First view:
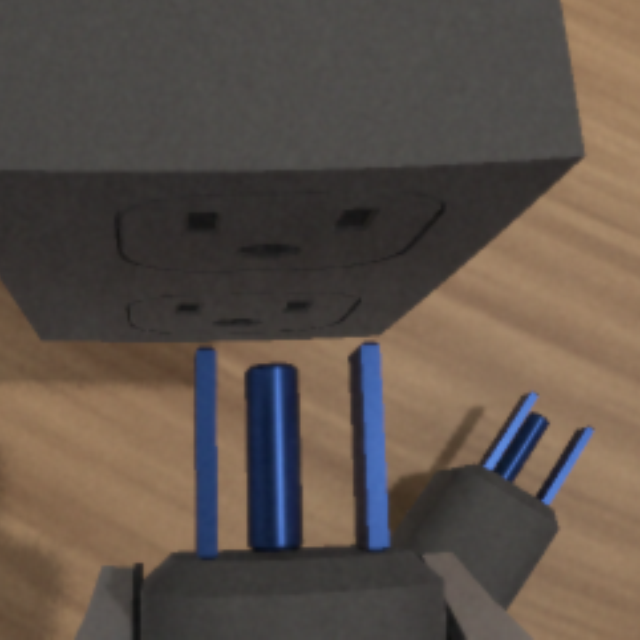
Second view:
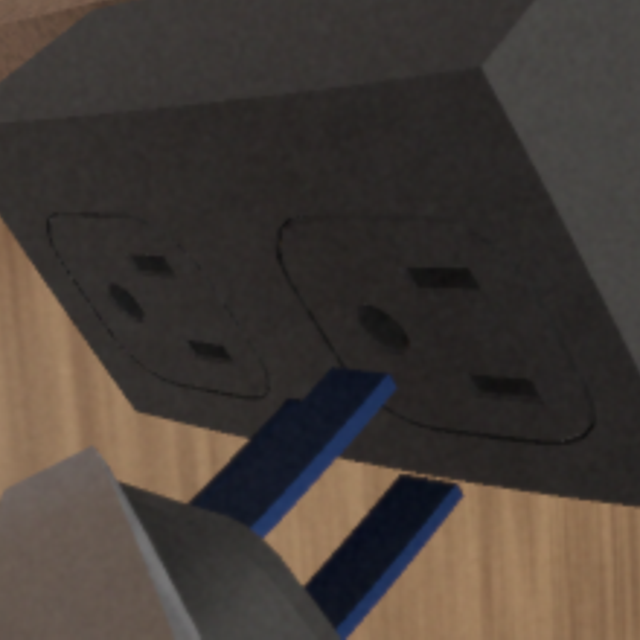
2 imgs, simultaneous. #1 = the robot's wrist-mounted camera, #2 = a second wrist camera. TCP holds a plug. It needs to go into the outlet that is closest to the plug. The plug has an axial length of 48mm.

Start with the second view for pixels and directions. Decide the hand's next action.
It's lined up and straight, so push it straight in.
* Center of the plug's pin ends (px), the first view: (278, 357)
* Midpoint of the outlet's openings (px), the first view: (273, 237)
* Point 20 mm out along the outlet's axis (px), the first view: (280, 465)
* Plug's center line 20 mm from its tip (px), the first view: (283, 590)
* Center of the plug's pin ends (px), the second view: (356, 422)
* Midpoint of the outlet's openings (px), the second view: (427, 333)
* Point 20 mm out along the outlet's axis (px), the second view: (282, 503)
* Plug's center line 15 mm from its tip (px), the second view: (237, 554)
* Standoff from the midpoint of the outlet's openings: 10.7 mm
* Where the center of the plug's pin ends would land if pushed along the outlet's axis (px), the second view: (430, 334)
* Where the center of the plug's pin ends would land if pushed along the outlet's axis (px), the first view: (274, 236)
